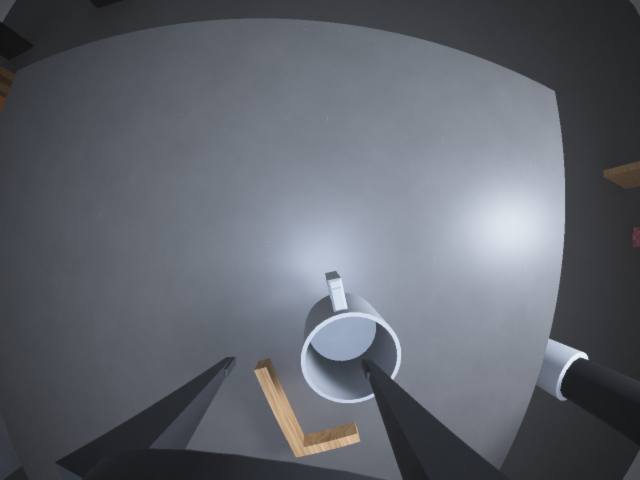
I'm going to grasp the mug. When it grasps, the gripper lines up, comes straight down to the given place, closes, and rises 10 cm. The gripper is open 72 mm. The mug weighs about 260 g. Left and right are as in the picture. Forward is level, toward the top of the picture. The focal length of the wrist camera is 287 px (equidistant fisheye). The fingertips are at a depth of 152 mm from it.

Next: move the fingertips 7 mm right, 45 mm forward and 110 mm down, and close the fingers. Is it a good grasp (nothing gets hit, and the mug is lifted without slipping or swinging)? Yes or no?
No

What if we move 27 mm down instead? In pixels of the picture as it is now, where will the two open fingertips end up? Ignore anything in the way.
(246, 344) and (355, 346)

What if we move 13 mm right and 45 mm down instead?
(269, 337) and (369, 337)
